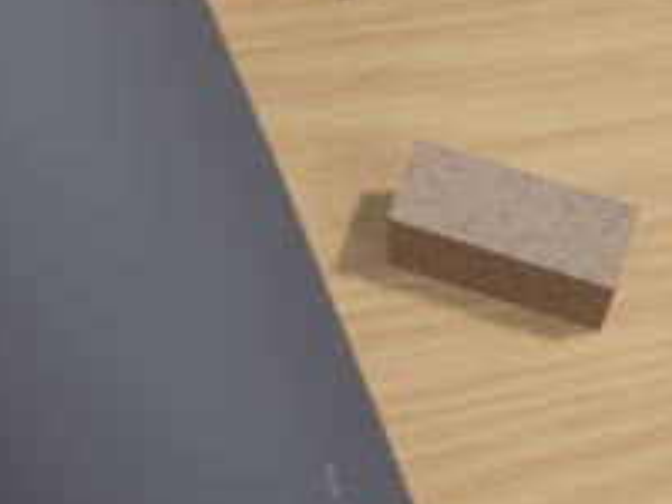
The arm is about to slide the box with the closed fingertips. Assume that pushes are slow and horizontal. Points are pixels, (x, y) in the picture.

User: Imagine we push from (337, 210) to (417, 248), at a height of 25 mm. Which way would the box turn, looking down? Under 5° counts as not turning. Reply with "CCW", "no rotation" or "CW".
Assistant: CCW

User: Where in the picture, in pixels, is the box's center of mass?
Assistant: (510, 236)
